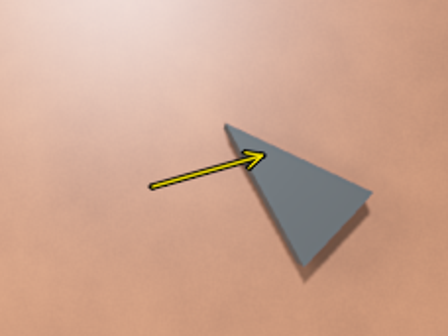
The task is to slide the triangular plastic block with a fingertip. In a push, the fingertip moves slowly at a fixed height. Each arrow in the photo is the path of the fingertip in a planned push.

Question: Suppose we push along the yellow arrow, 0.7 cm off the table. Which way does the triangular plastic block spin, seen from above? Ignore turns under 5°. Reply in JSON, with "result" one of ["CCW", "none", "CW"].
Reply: {"result": "CW"}
